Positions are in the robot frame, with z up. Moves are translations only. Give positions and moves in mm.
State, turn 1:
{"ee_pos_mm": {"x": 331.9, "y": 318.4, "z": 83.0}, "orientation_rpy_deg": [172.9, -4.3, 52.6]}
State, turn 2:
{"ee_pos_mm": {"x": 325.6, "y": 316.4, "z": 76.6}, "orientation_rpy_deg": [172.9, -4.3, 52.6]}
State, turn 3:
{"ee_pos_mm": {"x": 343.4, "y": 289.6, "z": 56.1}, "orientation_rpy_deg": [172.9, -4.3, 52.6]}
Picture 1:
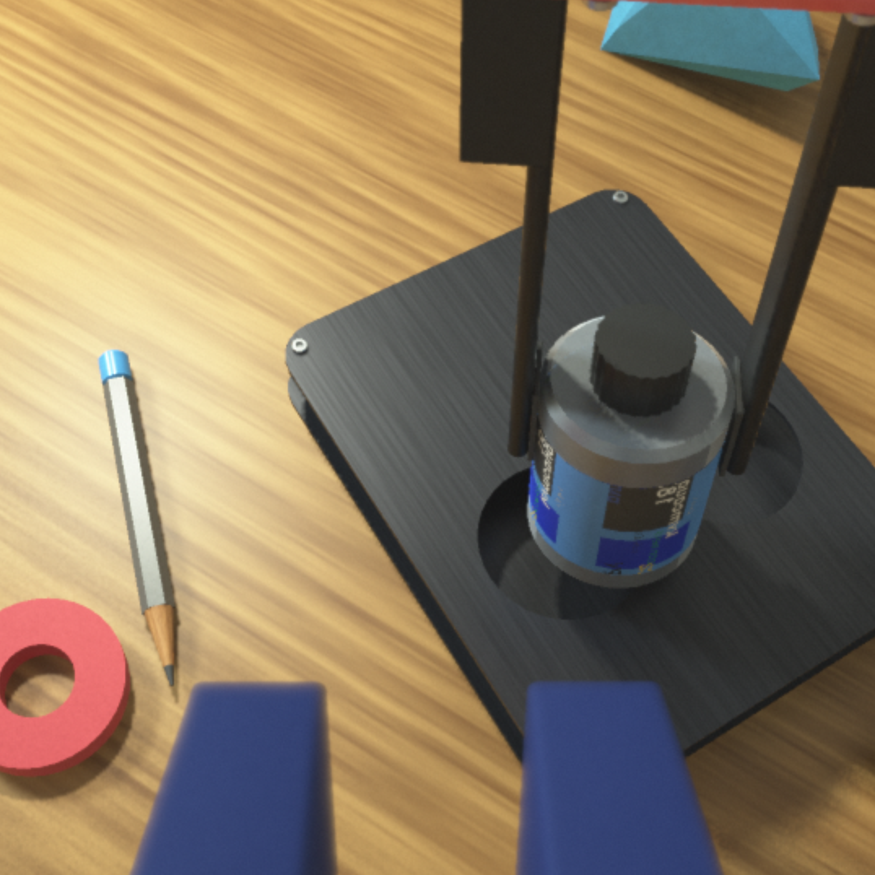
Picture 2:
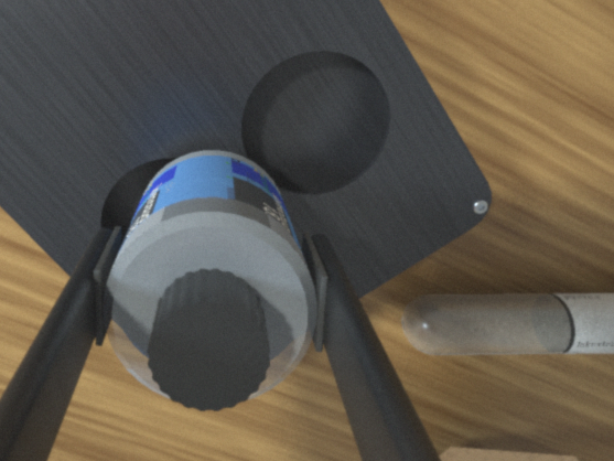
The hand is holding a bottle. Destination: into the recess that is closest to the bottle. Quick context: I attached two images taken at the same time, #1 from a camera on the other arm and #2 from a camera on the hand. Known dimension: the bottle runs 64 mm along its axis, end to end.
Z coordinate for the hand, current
56.1 mm

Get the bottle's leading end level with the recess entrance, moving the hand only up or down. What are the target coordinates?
{"x": 343.4, "y": 289.6, "z": 51.2}
